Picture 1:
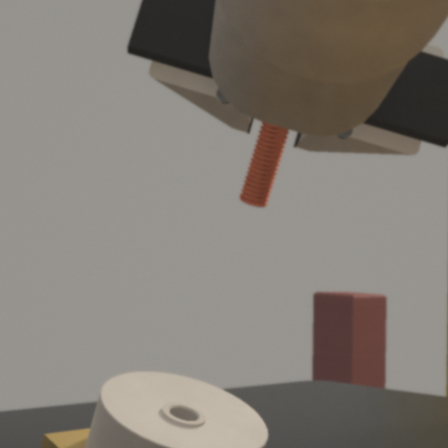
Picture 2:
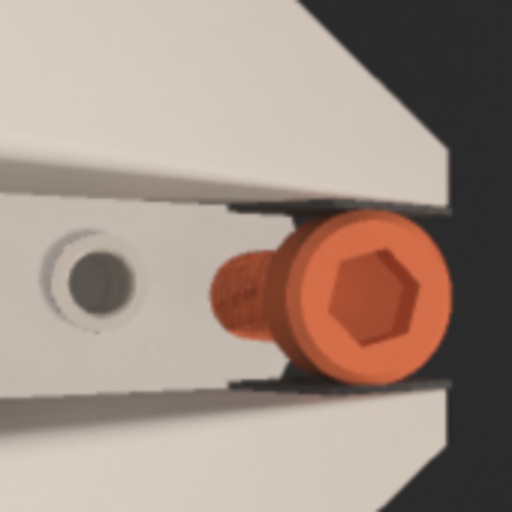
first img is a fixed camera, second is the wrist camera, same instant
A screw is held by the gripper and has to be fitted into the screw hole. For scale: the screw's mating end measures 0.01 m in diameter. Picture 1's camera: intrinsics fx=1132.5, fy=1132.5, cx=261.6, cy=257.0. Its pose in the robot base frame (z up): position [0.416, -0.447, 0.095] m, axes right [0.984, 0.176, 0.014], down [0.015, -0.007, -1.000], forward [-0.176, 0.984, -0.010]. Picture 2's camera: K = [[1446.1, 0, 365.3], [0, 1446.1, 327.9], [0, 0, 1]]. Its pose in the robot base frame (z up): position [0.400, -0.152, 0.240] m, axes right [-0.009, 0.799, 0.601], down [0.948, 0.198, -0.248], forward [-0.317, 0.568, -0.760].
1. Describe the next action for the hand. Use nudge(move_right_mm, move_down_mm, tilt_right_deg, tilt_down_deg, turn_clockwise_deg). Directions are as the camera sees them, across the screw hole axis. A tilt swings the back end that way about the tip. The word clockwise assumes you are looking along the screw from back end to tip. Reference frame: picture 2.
nudge(0.6, -1.9, 2, 0, 0)
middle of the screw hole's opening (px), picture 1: [184, 413]
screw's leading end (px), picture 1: [252, 202]
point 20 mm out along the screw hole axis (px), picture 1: [199, 363]
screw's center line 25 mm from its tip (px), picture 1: [273, 132]
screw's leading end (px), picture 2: [250, 295]
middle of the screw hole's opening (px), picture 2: [100, 283]
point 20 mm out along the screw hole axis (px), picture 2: [129, 282]
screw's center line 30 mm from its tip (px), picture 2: [341, 297]
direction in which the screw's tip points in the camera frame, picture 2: [-0.35, -0.03, 0.93]
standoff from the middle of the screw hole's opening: 81.5 mm
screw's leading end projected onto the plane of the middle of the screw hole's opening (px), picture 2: [97, 294]
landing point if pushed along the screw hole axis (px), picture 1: [188, 415]

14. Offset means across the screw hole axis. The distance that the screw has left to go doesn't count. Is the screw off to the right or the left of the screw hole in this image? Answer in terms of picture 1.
The right

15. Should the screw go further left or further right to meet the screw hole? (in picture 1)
left

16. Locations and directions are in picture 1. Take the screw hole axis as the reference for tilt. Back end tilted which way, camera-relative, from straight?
Toward the camera.

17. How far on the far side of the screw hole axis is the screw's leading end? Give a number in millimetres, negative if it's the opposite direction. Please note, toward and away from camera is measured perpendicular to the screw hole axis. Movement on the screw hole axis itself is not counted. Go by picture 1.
-0.5
